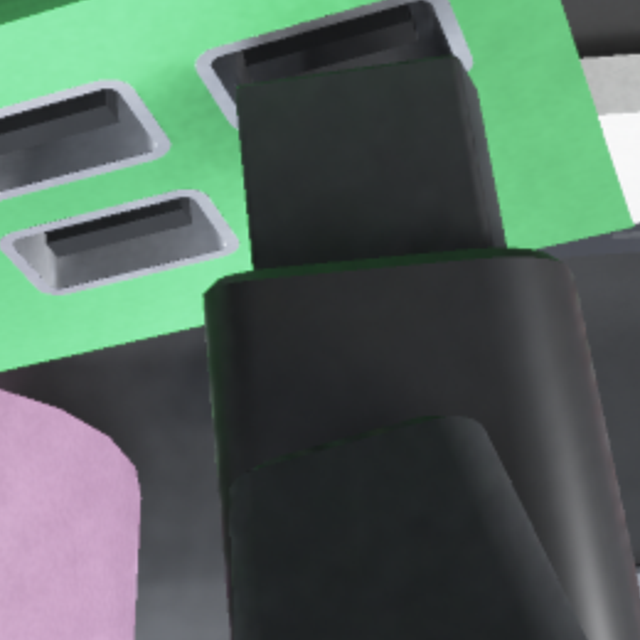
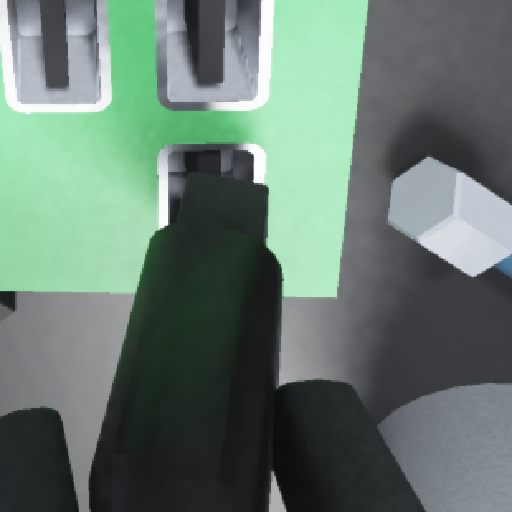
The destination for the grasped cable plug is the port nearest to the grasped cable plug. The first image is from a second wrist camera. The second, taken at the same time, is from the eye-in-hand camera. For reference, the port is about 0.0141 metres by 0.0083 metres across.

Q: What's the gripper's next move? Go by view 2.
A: Tilt the grasped cable plug's rear end 14° right and 10° away from the camera, pivoting on its leading end. Shift the grasped cable plug 1.0 mm left and 1.3 mm towards the camera. Then push it straight in.
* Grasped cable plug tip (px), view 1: [355, 86]
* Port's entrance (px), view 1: [334, 64]
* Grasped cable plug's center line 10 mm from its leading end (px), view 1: [380, 257]
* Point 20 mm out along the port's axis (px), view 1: [408, 379]
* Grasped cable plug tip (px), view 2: [226, 231]
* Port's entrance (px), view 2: [210, 201]
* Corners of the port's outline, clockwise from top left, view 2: [167, 150], [255, 150], [250, 250], [168, 249]
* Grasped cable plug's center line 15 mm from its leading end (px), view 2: [208, 345]
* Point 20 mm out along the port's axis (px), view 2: [247, 383]
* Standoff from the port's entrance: 2.8 mm
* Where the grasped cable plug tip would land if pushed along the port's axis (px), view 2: [222, 209]
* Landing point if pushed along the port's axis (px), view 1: [346, 49]
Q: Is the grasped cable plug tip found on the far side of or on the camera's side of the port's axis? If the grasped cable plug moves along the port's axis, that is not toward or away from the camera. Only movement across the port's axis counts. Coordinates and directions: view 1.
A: Camera's side
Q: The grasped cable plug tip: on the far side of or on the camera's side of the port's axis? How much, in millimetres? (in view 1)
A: 1.3 mm to the camera's side
